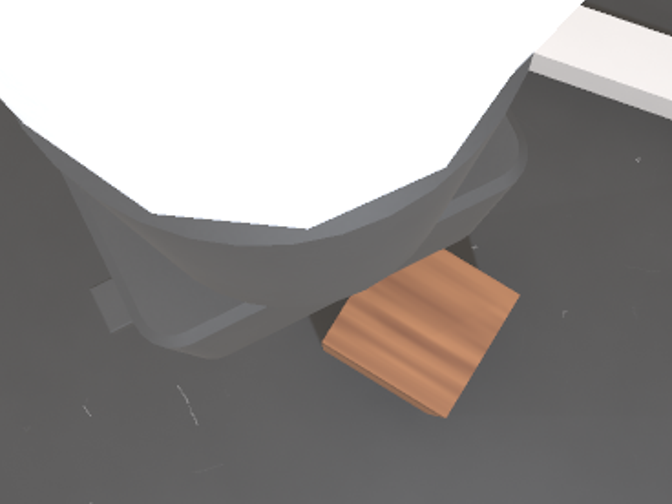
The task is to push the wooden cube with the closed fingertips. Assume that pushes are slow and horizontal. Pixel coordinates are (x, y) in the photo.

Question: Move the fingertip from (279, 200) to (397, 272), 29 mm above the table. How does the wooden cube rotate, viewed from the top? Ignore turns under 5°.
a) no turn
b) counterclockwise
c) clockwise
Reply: c
